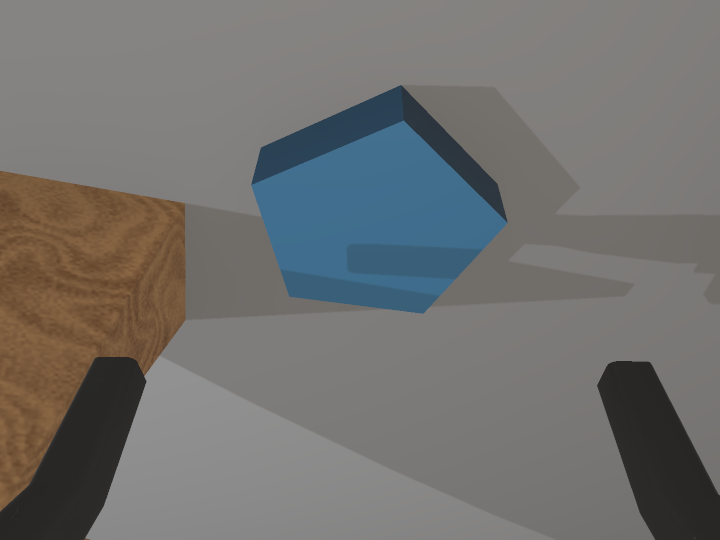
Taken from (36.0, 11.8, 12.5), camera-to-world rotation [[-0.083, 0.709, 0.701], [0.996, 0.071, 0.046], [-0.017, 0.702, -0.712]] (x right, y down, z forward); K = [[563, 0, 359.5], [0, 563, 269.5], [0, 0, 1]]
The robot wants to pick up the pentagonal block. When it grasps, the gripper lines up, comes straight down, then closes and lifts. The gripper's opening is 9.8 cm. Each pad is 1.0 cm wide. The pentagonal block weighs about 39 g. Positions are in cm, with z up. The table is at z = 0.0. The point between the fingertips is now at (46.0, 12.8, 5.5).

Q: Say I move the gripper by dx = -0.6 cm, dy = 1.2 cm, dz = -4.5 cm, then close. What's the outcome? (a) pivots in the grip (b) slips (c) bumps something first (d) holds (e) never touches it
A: d

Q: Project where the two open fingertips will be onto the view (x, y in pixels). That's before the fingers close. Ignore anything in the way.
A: (231, 218) and (603, 220)

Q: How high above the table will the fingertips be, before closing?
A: 1.0 cm

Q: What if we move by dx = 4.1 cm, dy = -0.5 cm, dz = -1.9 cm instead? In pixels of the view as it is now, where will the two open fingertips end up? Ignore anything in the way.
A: (170, 396) and (511, 400)

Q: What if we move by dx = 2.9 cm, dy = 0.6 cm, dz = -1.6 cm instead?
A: (203, 385) and (566, 388)

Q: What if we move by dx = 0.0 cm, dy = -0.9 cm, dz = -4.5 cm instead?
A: (155, 230) and (518, 232)
